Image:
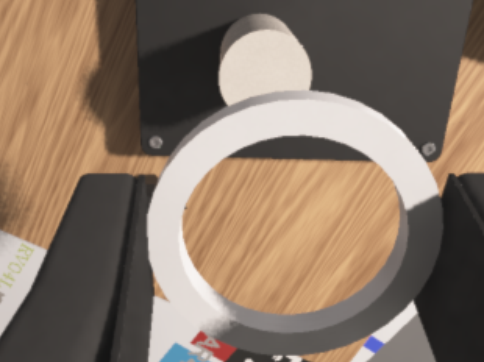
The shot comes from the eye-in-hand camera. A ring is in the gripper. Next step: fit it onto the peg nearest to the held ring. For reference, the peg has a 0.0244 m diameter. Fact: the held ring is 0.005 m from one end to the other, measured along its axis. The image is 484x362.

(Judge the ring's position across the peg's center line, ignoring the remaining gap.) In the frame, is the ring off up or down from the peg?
down
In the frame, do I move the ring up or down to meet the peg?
up
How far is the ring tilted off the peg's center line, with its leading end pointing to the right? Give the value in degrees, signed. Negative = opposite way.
1
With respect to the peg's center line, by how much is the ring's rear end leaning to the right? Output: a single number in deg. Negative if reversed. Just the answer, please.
-1
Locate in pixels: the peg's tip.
[265, 78]
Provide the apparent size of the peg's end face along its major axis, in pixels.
95 px
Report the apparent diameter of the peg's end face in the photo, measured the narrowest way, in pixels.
90 px
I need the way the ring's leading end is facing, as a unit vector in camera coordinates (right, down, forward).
[0.05, -0.48, 0.88]
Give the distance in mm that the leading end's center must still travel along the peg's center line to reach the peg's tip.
Can't tell exactly from nearly end-on: roughly 74 to 91 mm. A side view would settle it.
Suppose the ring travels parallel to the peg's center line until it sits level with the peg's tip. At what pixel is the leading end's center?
[260, 100]
